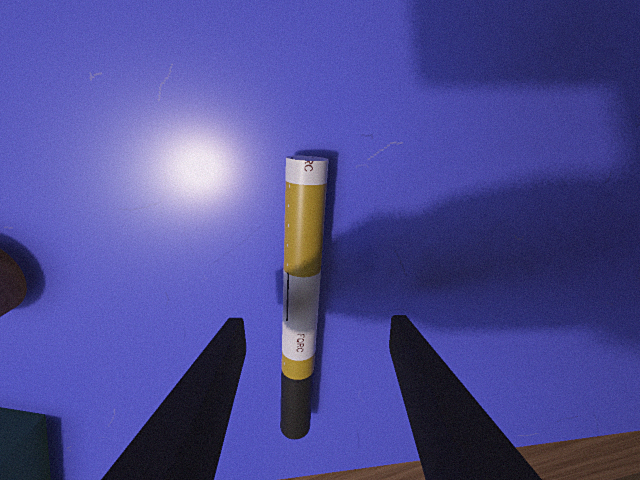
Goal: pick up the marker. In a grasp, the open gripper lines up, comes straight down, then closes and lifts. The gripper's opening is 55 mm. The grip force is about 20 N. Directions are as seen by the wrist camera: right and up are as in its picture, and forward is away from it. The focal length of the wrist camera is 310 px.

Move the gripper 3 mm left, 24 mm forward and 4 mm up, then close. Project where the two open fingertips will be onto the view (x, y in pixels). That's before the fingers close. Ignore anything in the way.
[250, 309] and [371, 307]

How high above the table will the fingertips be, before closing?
7 mm

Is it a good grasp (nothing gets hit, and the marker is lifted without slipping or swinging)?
Yes
